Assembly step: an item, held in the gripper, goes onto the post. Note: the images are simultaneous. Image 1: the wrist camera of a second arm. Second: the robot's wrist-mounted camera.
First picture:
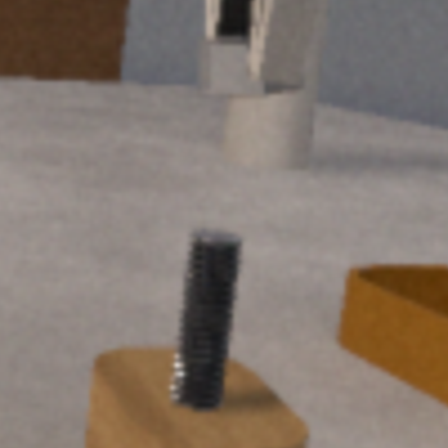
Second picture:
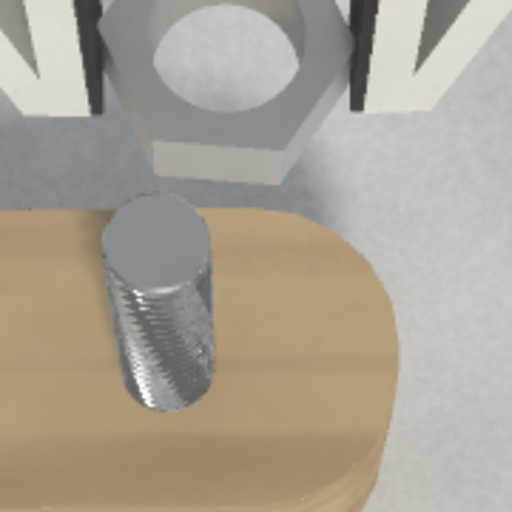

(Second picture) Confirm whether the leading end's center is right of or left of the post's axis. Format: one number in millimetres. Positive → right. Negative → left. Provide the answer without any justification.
5.0

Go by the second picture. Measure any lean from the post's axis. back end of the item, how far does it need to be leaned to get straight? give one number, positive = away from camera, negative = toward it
+9°

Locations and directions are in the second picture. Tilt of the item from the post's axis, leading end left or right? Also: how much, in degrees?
left, 1°

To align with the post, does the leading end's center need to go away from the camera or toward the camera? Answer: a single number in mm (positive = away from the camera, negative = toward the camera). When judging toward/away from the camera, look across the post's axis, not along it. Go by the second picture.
-0.5
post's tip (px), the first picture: x=216, y=235
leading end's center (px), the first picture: x=251, y=89
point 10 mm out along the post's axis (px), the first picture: x=225, y=166
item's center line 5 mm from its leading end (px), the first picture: x=250, y=52
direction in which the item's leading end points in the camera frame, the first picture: [0.03, 0.98, 0.20]
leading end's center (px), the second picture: x=225, y=77
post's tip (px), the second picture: x=156, y=241
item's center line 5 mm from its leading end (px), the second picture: x=226, y=46
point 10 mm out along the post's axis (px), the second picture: x=150, y=177
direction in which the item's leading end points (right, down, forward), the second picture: [-0.01, 0.07, 1.00]
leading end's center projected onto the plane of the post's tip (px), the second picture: x=226, y=231
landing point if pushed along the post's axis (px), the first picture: x=232, y=243
